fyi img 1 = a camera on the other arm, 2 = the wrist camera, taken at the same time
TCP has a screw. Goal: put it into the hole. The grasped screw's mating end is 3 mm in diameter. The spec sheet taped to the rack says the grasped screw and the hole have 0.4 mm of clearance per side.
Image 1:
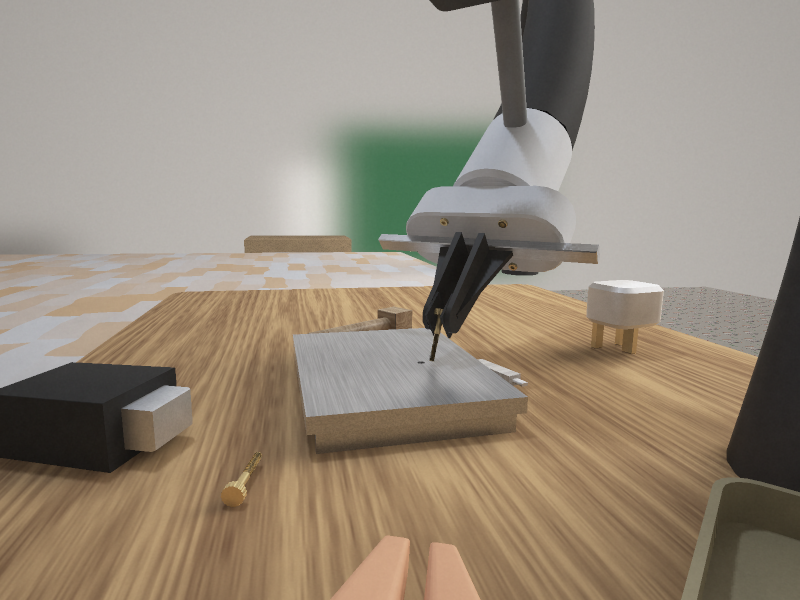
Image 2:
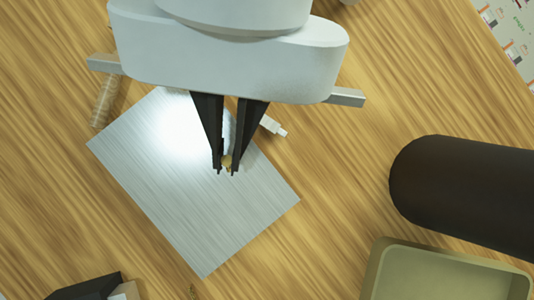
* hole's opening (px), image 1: x=421, y=362
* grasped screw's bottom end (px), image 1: x=431, y=361
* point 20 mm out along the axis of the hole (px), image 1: x=421, y=323
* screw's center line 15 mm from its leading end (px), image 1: x=437, y=331
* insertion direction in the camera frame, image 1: [-0.01, 0.98, 0.18]
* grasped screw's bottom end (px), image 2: x=228, y=170
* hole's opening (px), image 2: x=219, y=167
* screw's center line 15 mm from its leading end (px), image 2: x=227, y=164
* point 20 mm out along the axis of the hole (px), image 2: x=215, y=171
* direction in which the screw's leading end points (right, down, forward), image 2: [-0.09, 0.33, 0.94]
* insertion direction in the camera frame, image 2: [-0.04, -0.03, 1.00]
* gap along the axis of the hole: 2.1 mm
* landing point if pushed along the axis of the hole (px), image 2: x=228, y=170
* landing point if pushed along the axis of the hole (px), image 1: x=431, y=365
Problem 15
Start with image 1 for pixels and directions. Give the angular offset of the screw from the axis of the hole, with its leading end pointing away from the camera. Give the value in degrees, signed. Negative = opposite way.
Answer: -19
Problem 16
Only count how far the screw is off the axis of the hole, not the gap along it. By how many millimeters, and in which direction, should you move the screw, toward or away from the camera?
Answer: 3.9 mm away from the camera
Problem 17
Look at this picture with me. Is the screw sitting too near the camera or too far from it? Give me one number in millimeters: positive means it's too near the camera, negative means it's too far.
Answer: +3.9 mm
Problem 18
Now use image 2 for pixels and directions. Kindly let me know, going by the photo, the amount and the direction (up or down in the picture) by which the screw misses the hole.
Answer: Down, 1.8 mm
